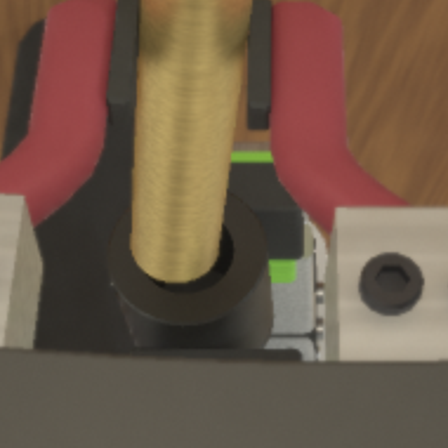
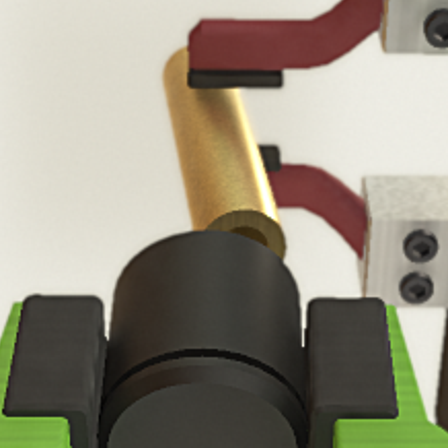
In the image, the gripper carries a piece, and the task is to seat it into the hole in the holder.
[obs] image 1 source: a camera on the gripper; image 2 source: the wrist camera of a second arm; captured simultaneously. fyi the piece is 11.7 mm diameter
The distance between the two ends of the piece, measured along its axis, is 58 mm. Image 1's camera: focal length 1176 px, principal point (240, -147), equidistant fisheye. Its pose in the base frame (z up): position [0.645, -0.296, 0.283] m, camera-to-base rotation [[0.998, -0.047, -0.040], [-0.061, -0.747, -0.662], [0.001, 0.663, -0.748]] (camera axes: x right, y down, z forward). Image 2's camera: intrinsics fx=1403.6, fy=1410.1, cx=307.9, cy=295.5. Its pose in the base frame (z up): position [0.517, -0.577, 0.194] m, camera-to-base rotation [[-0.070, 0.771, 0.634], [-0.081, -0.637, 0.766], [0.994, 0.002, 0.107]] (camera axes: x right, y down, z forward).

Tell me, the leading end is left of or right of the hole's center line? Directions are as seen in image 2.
Right
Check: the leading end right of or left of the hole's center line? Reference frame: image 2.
Right
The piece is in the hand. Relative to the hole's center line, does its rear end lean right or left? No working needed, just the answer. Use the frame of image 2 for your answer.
Left
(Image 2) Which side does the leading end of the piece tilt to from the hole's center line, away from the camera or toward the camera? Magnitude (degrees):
Toward, 9°
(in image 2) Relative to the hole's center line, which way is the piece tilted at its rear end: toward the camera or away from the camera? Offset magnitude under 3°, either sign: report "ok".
Away
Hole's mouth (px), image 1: (186, 251)
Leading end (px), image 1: (174, 245)
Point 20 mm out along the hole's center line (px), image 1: (171, 182)
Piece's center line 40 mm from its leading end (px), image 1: (192, 41)
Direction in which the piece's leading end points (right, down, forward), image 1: [-0.09, 0.79, 0.60]
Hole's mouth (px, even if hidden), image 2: (207, 303)
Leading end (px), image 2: (242, 249)
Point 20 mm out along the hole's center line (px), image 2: (210, 207)
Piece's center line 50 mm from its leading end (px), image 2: (202, 96)
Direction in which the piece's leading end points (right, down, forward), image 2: [0.17, 0.51, -0.84]
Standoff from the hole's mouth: 10 mm
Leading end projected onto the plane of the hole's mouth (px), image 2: (242, 301)
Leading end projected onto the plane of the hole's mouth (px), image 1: (182, 278)
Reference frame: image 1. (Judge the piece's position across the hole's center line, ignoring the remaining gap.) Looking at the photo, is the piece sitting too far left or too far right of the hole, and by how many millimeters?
Too far left, 1 mm
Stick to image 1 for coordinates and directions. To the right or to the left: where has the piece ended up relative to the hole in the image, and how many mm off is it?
To the left, 1 mm
